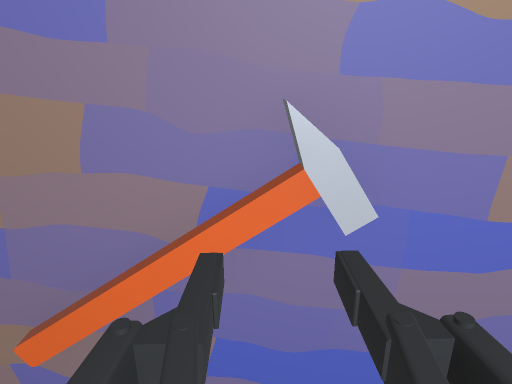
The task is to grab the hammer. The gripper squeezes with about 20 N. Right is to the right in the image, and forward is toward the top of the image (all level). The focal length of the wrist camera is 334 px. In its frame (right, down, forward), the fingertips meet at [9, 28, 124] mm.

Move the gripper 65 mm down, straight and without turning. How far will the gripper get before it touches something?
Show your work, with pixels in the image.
Path of the gripper's tip: [279, 267] to [269, 205]
Height above the table: 95 mm to 30 mm
Nothing is in the way.
Answer: All the way
